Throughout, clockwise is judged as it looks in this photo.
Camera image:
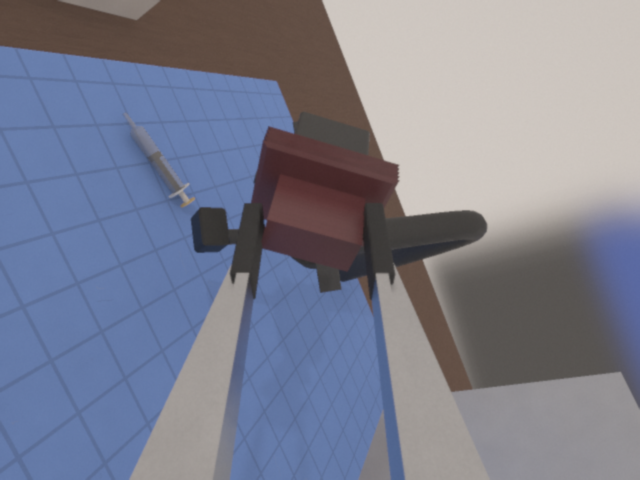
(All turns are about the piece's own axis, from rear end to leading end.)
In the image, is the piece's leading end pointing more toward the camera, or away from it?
Away

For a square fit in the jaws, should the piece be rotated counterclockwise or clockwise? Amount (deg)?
Counterclockwise, 15°
